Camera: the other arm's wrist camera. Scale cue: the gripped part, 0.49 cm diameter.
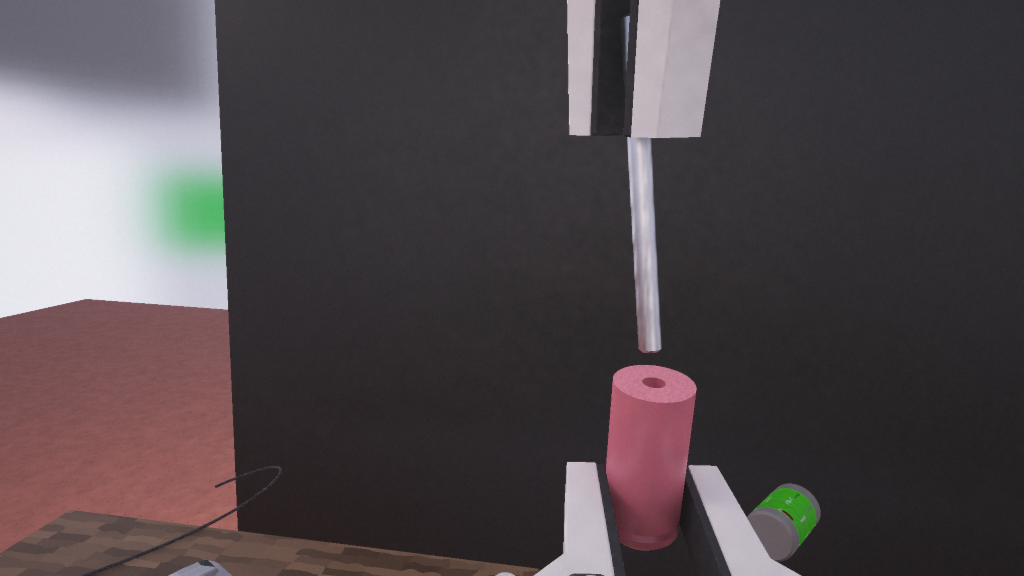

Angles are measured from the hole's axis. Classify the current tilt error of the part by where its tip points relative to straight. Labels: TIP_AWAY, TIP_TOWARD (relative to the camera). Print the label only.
TIP_TOWARD

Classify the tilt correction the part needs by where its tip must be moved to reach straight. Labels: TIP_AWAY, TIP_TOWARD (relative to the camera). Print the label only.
TIP_AWAY

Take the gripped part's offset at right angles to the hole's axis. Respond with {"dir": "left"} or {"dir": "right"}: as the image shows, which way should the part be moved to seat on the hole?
{"dir": "right"}

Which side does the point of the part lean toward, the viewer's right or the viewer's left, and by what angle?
The viewer's right, 8°
